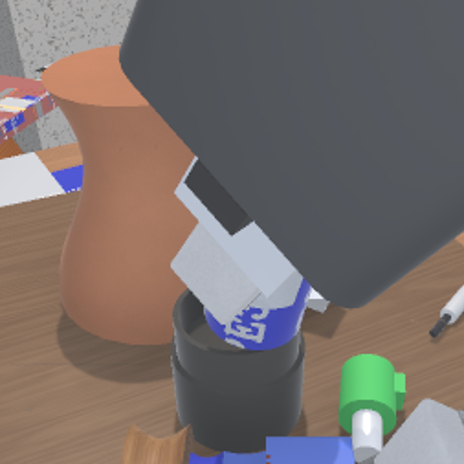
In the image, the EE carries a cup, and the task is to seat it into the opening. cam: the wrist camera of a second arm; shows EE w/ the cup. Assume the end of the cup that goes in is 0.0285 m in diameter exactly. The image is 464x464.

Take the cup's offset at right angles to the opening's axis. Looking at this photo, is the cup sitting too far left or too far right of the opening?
It's sitting too far right.
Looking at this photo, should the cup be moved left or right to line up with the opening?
It should be moved left.
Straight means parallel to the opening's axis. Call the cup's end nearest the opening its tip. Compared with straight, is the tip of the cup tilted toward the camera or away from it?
The tip is tilted 5° away from the camera.
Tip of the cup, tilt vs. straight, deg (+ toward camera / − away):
-5°
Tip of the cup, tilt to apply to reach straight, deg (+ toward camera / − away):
5°
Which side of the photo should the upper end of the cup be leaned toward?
The left.
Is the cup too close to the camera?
Yes.
